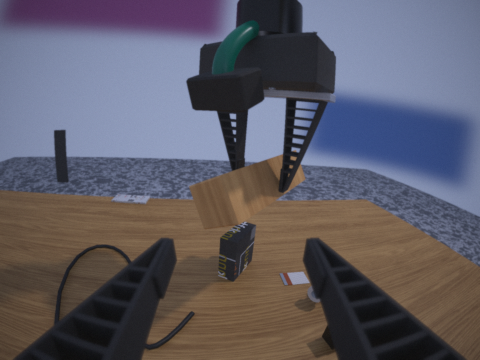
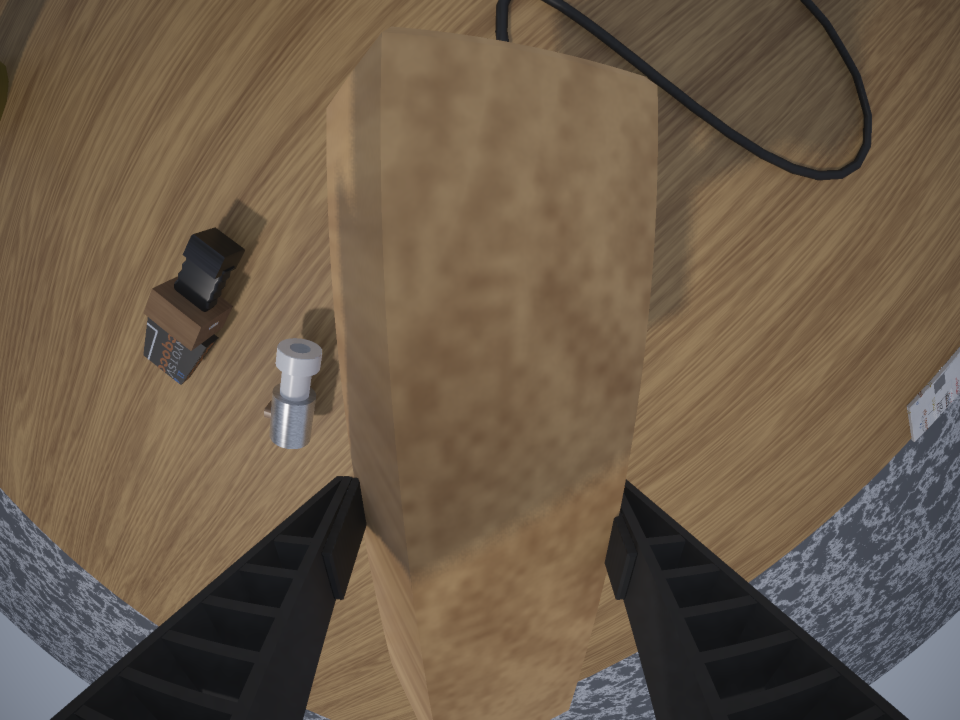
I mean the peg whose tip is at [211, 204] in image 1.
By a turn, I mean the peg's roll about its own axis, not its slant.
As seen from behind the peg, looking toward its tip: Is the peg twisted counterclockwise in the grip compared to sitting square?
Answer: no

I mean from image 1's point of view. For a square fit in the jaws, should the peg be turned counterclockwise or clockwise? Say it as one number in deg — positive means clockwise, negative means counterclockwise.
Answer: 26

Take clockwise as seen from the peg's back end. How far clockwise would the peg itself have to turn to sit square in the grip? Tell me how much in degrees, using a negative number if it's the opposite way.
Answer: -26

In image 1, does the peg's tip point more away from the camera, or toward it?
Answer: toward
